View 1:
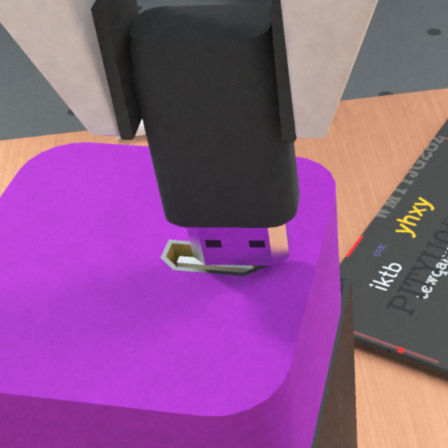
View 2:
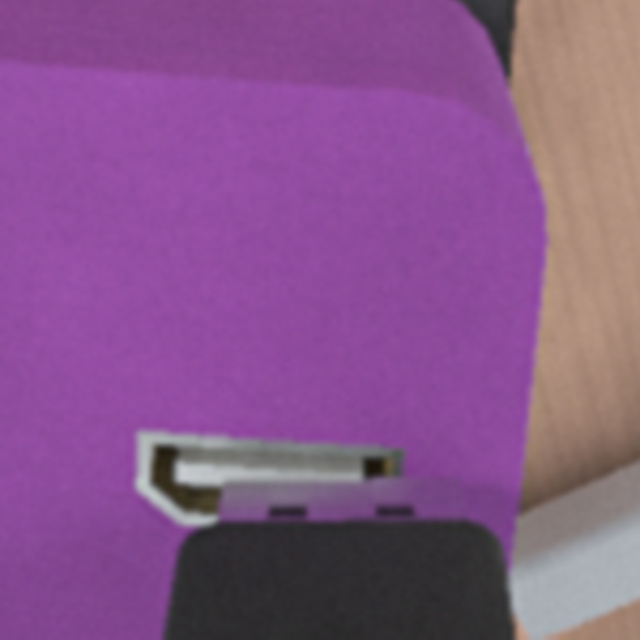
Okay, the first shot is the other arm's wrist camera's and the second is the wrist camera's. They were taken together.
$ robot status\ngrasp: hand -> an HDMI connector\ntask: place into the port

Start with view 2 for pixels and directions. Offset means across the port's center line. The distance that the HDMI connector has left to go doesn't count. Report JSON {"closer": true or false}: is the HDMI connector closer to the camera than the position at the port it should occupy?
{"closer": false}

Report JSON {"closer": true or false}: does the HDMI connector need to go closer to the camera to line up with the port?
{"closer": true}

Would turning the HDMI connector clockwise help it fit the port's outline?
Yes.

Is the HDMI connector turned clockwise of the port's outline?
No.

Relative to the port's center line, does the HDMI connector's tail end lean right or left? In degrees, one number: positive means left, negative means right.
1

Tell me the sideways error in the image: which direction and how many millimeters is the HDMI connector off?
Right, 4.4 mm
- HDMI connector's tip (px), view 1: (241, 256)
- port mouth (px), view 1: (214, 258)
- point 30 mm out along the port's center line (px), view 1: (184, 80)
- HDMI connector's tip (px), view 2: (342, 509)
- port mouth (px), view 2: (269, 485)
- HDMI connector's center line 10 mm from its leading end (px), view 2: (341, 594)
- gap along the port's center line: 1.5 mm
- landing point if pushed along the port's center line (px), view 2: (342, 497)
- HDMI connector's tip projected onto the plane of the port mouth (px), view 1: (242, 263)

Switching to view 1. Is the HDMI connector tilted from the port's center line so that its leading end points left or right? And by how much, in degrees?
right, 1°
